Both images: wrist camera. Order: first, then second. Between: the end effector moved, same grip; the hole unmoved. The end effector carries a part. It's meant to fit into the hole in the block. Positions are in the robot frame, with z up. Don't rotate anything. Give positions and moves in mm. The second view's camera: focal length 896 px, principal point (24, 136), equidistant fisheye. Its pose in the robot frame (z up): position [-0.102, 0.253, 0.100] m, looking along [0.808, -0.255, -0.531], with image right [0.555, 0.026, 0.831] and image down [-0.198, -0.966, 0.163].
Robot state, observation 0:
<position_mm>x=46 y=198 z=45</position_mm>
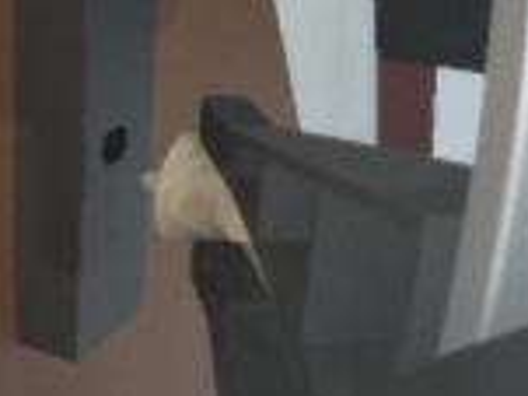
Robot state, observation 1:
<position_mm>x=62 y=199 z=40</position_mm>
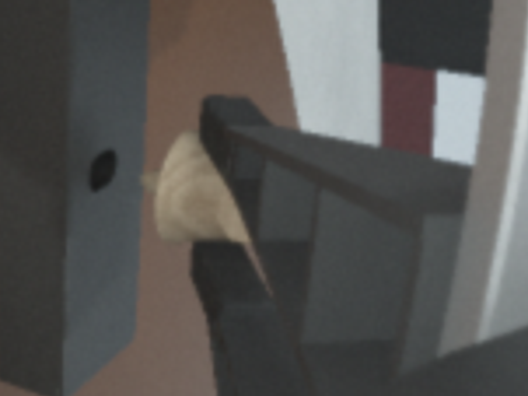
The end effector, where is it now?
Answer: x=62 y=199 z=40
